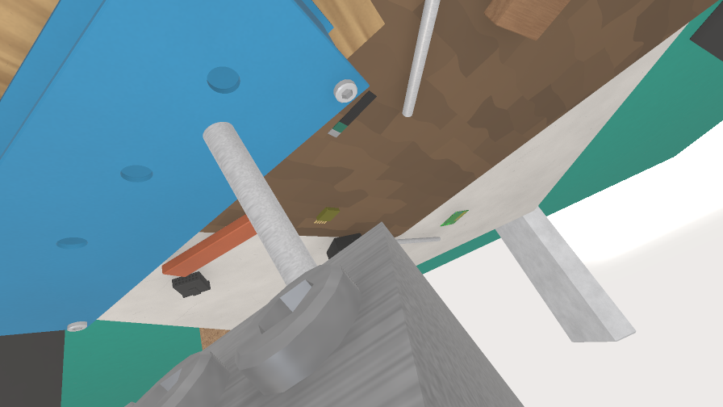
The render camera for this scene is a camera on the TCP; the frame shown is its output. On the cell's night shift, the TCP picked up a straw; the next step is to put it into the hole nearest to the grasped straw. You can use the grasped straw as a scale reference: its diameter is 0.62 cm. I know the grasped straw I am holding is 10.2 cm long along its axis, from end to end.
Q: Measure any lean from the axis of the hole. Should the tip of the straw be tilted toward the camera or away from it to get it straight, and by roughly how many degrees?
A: Away from the camera, 8°

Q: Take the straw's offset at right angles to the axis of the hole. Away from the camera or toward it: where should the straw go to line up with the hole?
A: Toward it

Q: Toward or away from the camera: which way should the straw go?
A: Toward the camera

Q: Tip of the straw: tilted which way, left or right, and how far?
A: 13° to the left

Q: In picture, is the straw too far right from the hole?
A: No

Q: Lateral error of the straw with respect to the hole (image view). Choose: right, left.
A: Left

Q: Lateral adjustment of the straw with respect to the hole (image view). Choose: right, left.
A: Right
